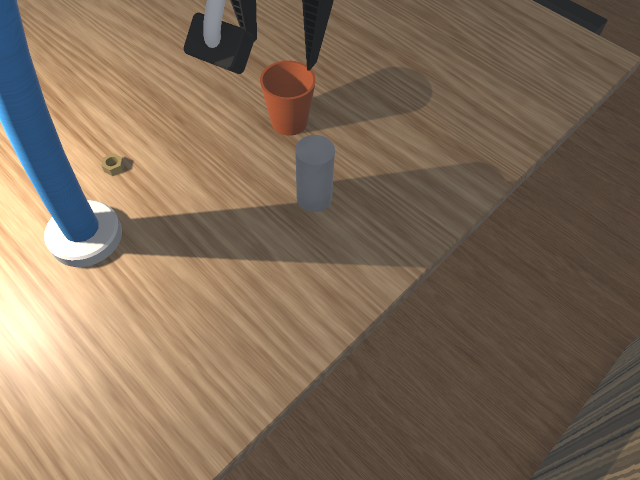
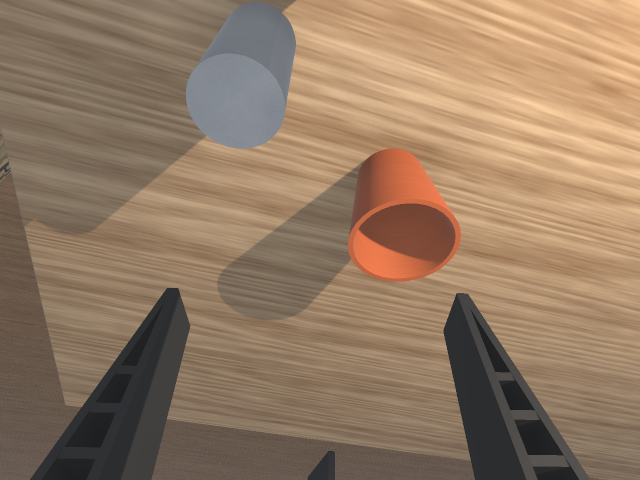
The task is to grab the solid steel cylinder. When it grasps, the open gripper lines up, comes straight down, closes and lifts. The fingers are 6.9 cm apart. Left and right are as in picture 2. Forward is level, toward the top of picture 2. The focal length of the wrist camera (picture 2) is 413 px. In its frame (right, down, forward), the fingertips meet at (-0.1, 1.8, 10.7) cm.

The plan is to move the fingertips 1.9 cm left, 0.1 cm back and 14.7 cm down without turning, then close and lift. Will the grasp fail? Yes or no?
Yes
